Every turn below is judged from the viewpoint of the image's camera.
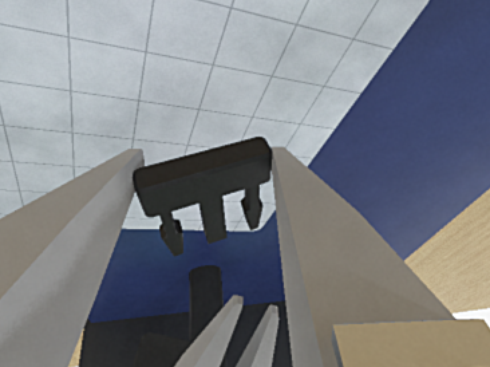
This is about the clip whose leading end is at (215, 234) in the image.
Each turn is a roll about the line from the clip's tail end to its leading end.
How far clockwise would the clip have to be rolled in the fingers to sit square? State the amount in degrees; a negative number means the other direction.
+19

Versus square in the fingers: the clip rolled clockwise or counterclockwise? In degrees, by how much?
counterclockwise, 19°

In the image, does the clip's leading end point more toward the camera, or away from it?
away
